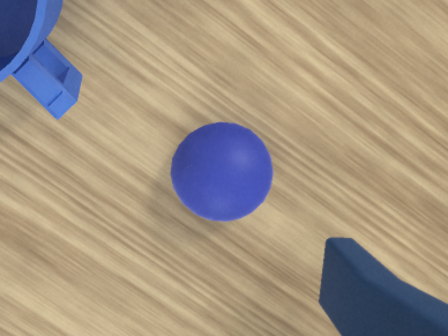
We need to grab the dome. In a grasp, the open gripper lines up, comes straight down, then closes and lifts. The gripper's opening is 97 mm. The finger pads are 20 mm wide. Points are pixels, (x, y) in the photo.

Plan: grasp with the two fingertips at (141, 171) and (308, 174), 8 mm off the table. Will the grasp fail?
No.
